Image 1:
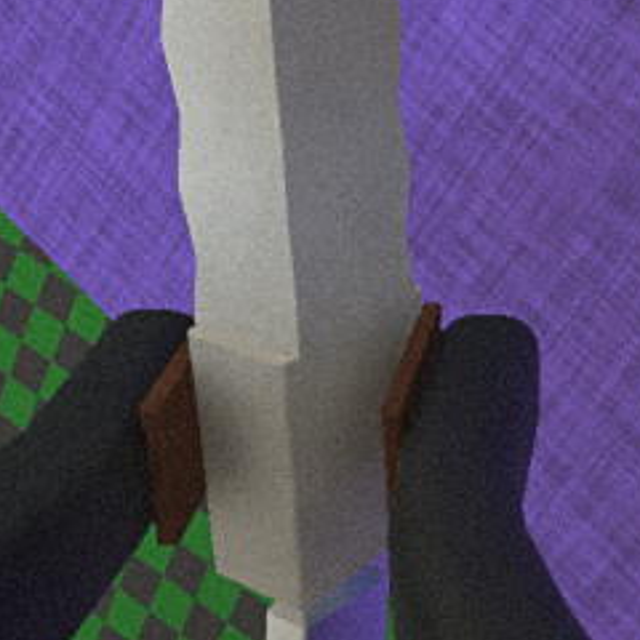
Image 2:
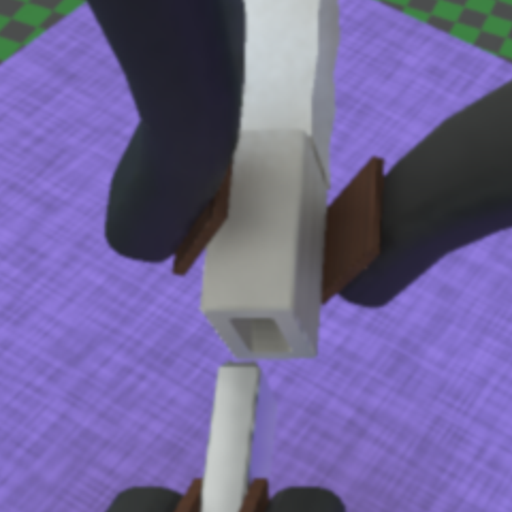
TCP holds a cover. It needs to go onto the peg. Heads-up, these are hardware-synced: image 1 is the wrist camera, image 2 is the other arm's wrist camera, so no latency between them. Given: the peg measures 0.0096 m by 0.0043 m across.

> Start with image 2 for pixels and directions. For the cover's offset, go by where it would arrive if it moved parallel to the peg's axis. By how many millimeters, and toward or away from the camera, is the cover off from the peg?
1.5 mm toward the camera.
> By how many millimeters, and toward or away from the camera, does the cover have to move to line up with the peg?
1.5 mm away from the camera.
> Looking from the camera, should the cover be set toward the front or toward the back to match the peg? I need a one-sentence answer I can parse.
It should be set toward the back.
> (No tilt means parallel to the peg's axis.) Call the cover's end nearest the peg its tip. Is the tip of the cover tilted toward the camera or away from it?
away
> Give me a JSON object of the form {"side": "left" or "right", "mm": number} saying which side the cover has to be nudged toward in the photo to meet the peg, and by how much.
{"side": "left", "mm": 0.6}
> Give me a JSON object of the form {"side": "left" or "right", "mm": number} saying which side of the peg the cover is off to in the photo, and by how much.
{"side": "right", "mm": 0.6}
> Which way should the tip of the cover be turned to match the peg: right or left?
Left
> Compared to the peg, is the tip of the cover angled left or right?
Right.
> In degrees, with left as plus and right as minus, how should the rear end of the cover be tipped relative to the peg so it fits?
-1.8°
